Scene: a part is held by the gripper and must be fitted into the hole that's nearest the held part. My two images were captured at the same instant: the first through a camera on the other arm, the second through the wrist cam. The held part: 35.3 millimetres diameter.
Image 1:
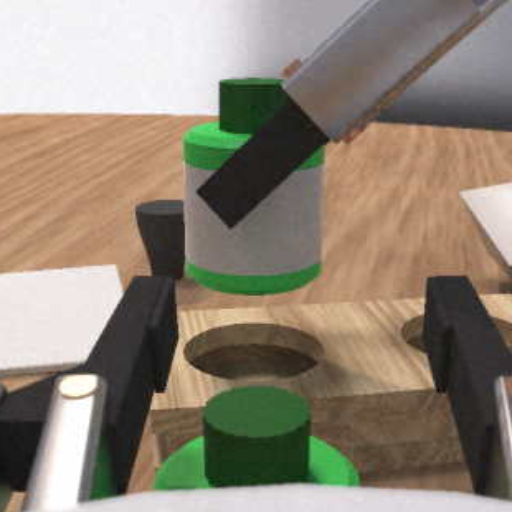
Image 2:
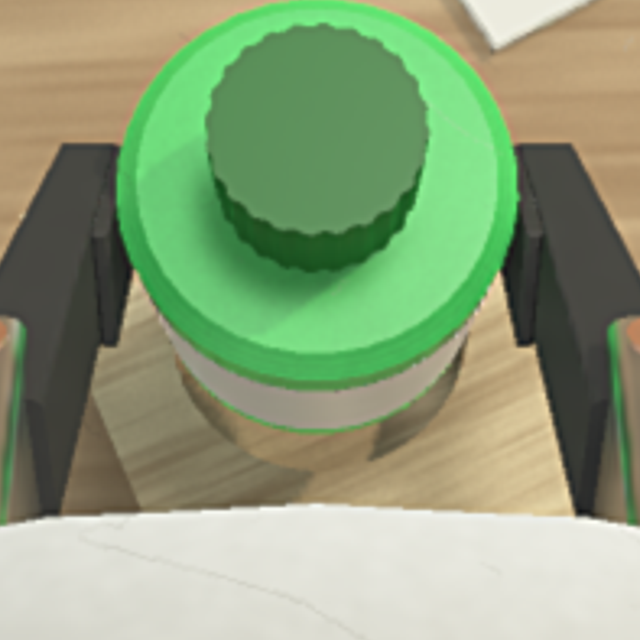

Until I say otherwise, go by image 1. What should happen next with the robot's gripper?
It's lined up and straight, so push it straight in.
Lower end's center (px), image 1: x=253, y=274
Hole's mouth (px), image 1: x=253, y=349
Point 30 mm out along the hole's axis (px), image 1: x=253, y=243
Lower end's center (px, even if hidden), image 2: x=317, y=280
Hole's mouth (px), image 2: x=319, y=321
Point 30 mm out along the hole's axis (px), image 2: x=319, y=262
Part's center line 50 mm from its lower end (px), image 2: x=317, y=127
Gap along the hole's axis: 22 mm
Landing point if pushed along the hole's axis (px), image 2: x=317, y=321
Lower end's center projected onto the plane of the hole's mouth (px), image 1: x=253, y=350
